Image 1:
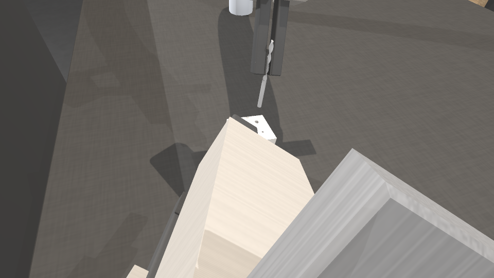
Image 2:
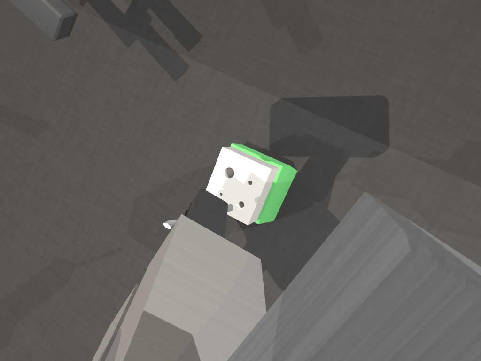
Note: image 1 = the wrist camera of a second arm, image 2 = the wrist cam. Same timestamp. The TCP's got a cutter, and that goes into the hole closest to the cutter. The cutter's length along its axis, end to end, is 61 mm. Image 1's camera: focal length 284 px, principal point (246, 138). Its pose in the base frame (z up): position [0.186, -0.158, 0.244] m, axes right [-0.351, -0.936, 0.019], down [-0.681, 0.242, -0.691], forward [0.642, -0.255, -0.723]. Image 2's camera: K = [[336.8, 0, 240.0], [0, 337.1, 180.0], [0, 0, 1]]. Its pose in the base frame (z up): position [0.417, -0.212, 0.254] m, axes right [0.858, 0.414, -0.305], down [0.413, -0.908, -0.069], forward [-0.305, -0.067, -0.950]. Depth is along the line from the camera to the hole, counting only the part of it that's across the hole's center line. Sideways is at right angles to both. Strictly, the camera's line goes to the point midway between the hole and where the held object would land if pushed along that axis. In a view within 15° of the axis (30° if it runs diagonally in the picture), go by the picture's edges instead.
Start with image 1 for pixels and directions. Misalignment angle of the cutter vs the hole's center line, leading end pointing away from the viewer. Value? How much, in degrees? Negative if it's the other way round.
1.3
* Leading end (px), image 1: (259, 106)
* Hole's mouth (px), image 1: (256, 121)
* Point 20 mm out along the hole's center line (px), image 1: (261, 104)
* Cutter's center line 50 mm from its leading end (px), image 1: (269, 54)
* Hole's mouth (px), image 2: (241, 204)
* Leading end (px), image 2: (230, 207)
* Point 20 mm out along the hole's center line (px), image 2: (227, 209)
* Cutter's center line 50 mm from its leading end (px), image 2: (182, 221)
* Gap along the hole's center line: 17.6 mm
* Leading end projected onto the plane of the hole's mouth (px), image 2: (242, 203)
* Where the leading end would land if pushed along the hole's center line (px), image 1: (255, 121)
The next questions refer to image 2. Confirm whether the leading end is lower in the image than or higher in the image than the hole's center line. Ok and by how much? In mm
Higher, 0.5 mm
